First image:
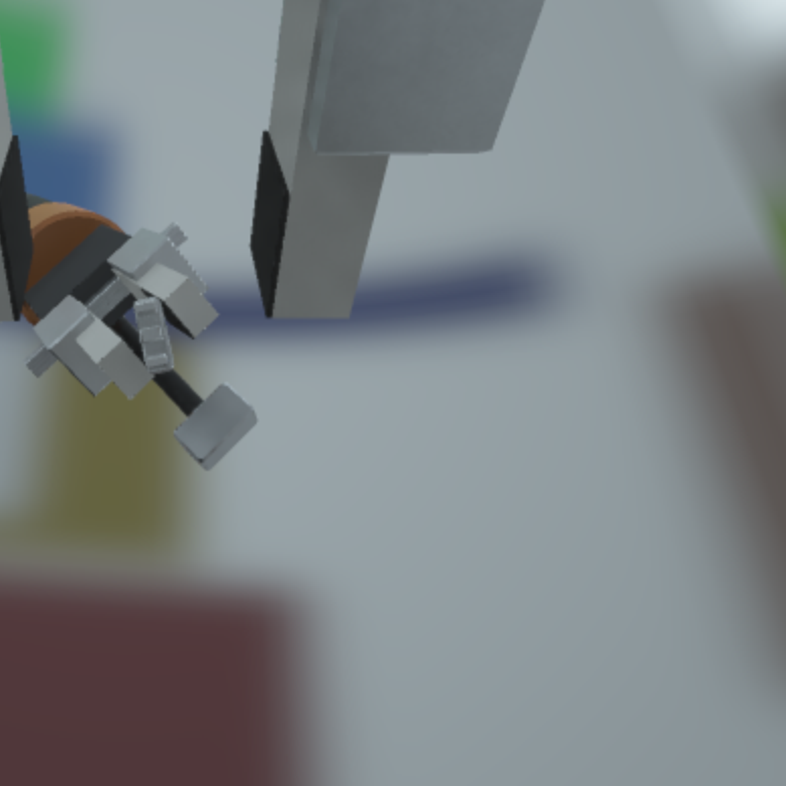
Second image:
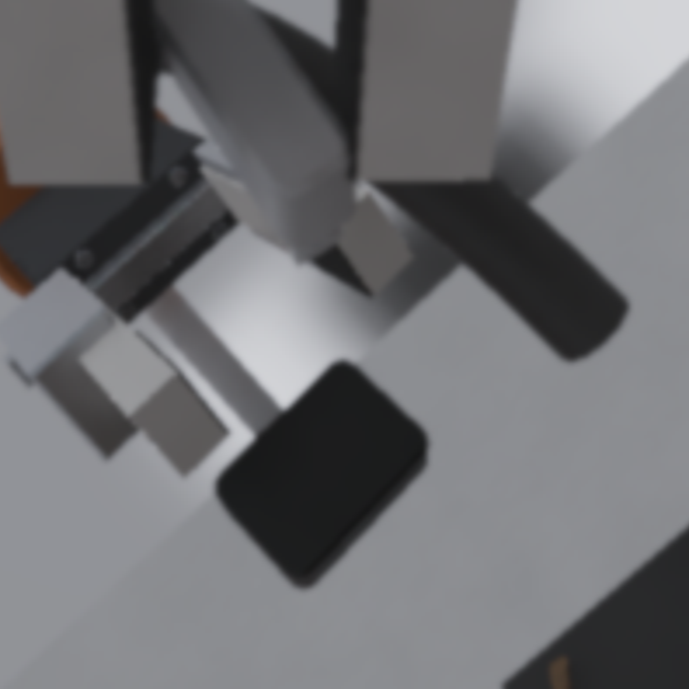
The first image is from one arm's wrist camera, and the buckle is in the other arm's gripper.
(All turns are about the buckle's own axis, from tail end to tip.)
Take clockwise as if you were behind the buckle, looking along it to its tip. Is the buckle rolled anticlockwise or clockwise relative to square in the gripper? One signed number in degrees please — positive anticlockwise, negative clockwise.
31.5
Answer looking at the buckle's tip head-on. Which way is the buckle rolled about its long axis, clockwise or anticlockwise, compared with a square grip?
Clockwise
